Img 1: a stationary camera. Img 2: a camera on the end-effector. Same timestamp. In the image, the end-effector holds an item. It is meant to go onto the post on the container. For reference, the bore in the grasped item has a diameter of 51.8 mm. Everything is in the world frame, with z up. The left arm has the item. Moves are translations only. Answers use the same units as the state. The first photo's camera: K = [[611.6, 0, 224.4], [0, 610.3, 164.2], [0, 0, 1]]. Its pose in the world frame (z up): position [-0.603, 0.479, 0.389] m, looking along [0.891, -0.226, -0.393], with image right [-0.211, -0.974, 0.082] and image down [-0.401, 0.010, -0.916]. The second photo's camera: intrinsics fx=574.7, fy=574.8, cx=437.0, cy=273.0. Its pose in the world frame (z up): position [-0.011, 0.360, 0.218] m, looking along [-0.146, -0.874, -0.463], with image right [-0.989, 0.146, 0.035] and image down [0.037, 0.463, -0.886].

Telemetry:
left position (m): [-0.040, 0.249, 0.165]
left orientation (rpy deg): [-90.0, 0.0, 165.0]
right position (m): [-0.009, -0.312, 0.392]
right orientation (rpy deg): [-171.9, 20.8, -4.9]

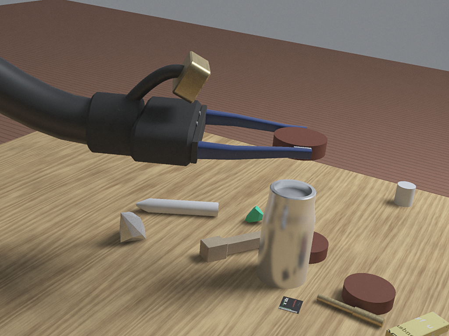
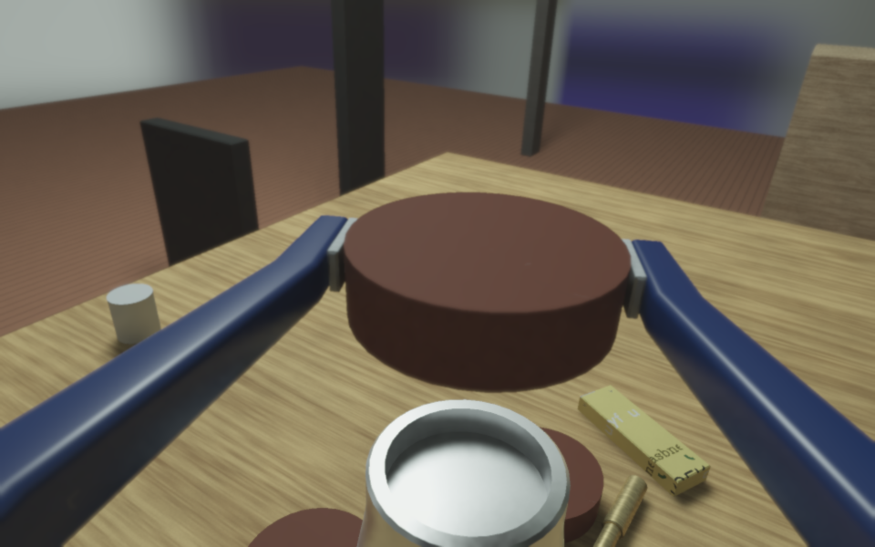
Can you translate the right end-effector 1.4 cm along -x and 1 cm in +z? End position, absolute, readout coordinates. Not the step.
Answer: [-0.023, -0.312, 0.402]
